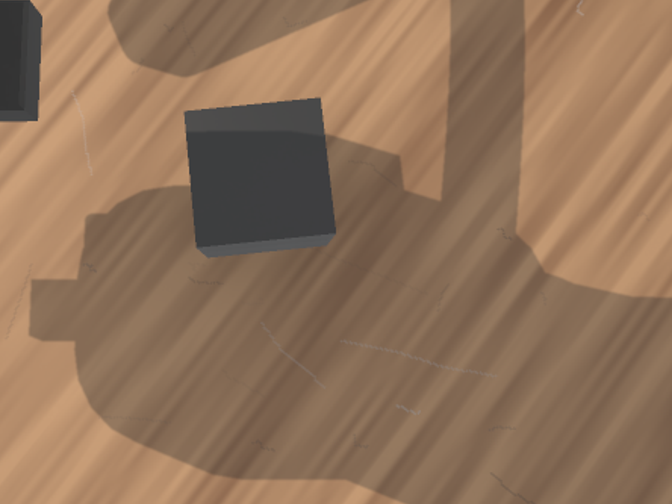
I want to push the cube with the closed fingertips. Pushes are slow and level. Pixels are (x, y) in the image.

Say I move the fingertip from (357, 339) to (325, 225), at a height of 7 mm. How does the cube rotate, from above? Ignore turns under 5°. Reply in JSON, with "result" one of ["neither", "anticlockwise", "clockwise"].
{"result": "anticlockwise"}
